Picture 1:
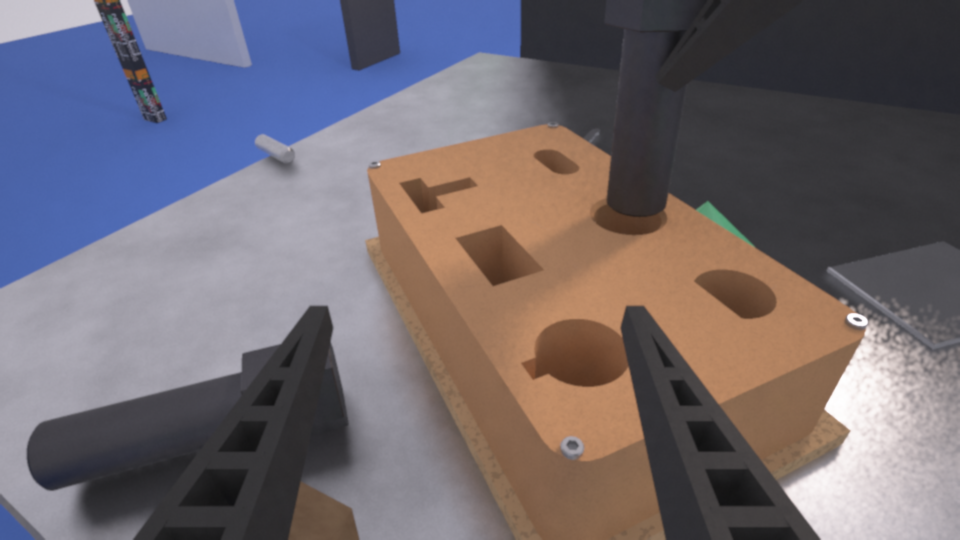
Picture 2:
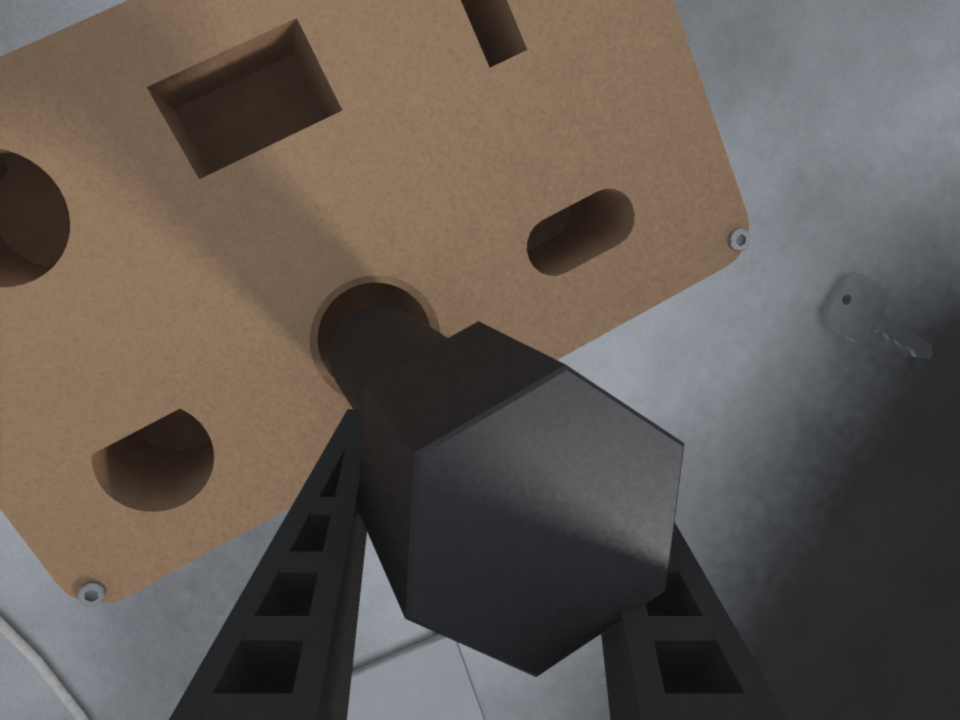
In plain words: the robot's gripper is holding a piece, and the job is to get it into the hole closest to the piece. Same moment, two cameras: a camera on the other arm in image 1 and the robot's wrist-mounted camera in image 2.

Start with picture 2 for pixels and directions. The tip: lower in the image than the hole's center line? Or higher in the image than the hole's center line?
Lower

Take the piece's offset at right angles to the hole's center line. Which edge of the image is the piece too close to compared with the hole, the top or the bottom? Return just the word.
bottom

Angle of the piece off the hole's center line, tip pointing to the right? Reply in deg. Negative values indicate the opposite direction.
-4

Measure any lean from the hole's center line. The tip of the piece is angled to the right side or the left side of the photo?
It is angled to the left side.
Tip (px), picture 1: [635, 205]
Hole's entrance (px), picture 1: [628, 214]
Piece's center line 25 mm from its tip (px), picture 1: [643, 150]
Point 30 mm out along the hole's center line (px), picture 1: [637, 150]
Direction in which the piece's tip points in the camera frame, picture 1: [0.03, 0.84, 0.54]
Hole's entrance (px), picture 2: [376, 340]
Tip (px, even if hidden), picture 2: [379, 354]
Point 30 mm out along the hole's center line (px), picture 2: [393, 366]
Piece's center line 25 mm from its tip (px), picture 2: [402, 377]
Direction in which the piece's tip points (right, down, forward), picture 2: [-0.32, -0.20, 0.93]
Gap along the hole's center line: 4.4 mm
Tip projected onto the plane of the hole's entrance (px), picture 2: [377, 351]
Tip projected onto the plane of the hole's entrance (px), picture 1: [634, 214]

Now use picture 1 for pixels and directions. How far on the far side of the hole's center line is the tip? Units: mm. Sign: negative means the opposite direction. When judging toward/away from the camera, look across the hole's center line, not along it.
0.9

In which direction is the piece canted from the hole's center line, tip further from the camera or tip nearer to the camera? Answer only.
Nearer
